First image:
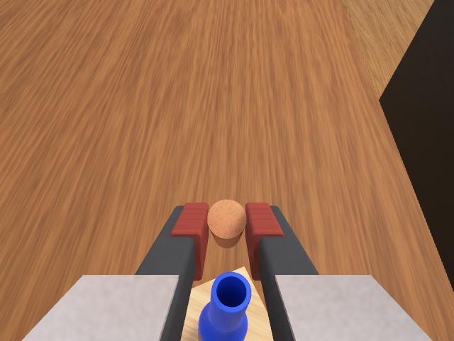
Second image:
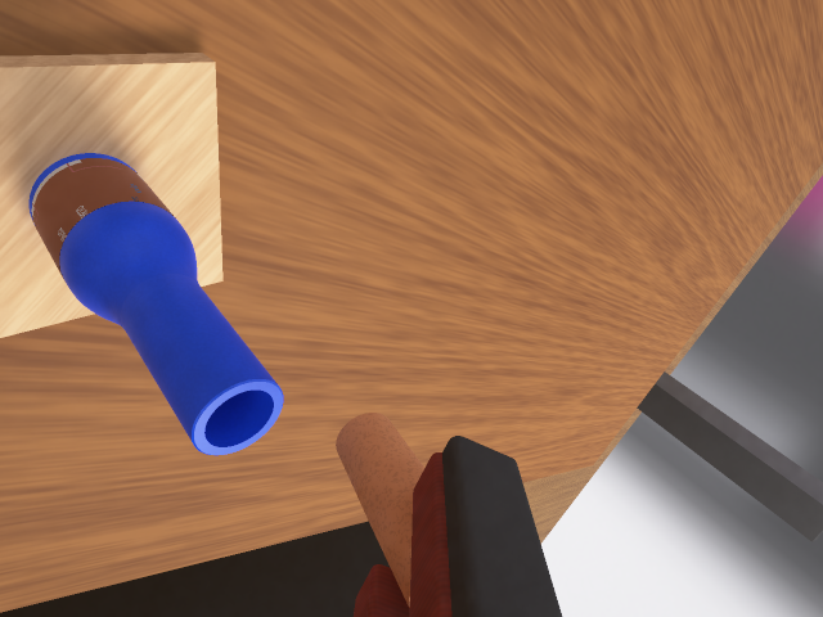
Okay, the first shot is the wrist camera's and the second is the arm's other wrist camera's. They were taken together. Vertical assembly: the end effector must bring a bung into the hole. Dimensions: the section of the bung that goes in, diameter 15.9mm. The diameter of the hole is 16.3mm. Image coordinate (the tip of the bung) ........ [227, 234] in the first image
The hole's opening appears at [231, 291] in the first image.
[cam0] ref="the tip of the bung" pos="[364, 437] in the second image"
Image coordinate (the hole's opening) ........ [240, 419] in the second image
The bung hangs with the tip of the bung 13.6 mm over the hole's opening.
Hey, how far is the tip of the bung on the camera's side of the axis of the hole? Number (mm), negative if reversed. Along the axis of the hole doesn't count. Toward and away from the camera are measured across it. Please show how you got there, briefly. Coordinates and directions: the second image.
The second image: tip at [364, 437], hole at [240, 419]
The first image: tip at [227, 234], hole at [231, 291]
Let g be the gap along the axis, d the offset away from the second image's camera, and s the offset to the right in the second image
s ≈ 19.2 mm
In the second image it looks 20.6 mm out along the axis: 0.79 g + 0.61 d - 0.05 s = 20.6
In the first image it looks 27.3 mm out along the axis: 0.32 g + 0.87 d + 0.39 s = 27.3
Solving: g = 13.6 mm, d = 17.8 mm
Answer: -17.8

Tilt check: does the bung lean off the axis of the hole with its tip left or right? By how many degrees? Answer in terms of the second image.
Right, 8°

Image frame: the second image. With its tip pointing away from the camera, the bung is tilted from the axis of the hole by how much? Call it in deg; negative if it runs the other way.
17
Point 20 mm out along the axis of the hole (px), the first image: [235, 277]
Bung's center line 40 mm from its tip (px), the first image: [227, 220]
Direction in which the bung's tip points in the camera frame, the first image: [0.00, 0.35, 0.94]
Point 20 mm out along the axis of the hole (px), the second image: [285, 483]
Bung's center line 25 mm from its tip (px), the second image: [408, 511]
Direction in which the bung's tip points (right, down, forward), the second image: [-0.42, -0.43, 0.80]
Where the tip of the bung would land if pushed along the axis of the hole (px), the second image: [334, 401]
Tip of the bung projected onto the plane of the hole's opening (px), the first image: [225, 245]

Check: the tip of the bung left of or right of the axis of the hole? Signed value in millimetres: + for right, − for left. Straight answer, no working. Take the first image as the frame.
-8.4

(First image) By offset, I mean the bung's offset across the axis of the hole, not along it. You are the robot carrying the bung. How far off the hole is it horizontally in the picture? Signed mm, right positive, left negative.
-8.4 mm
